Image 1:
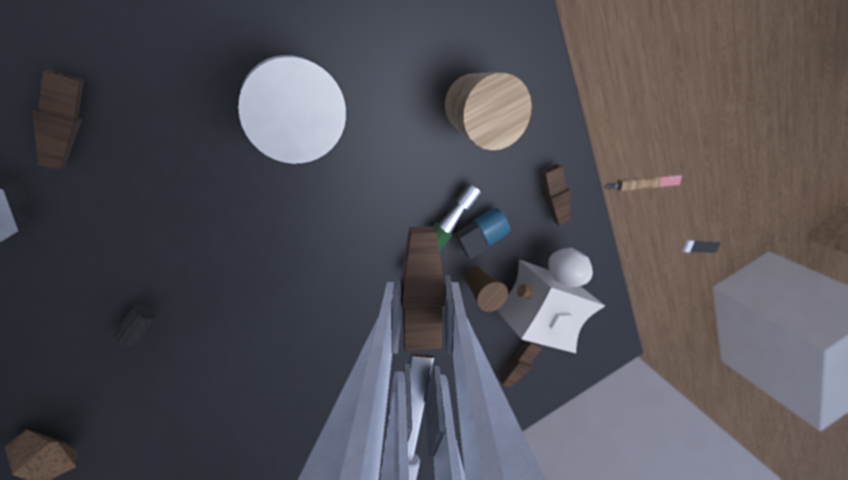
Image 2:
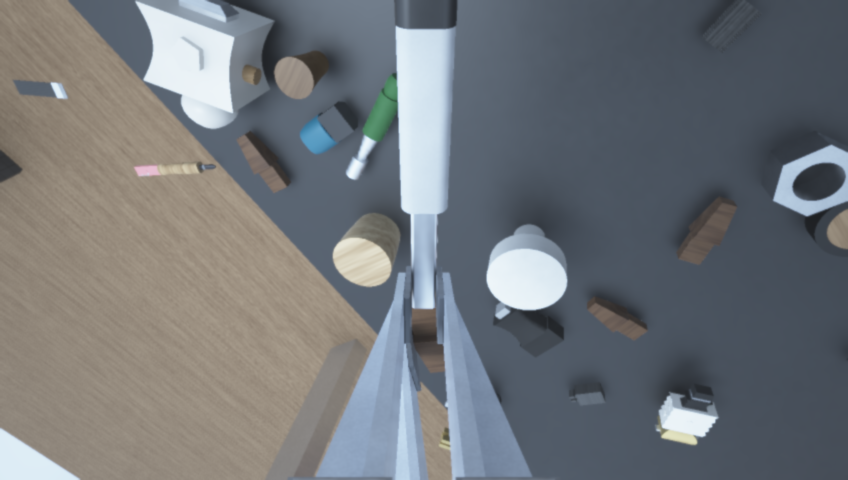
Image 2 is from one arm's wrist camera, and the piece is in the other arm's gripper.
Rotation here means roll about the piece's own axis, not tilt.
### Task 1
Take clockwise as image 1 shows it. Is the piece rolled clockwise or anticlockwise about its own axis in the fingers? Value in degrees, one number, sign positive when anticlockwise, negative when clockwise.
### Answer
7
